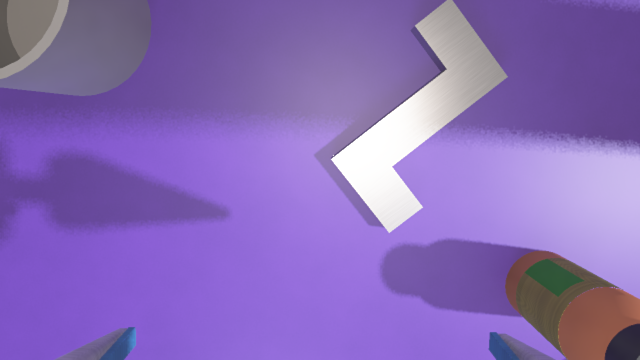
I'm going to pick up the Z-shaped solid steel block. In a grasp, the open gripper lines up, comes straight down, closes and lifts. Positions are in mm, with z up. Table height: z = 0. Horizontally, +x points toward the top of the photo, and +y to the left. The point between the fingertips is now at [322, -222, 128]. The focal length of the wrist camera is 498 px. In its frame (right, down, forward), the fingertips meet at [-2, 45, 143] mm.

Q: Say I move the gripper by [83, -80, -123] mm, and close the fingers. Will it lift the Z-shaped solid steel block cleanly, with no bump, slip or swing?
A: Yes.

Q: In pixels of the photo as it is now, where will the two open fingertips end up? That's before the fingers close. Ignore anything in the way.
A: [371, 77] and [567, 81]

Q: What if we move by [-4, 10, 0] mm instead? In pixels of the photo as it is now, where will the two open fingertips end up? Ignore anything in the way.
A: [101, 348] and [452, 353]

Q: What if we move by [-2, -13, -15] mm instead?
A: [195, 319] and [512, 324]

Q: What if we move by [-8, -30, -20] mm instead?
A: [249, 331] and [556, 335]

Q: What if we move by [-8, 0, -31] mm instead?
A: [169, 318] and [457, 322]

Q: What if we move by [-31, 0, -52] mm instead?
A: [187, 353] and [440, 356]
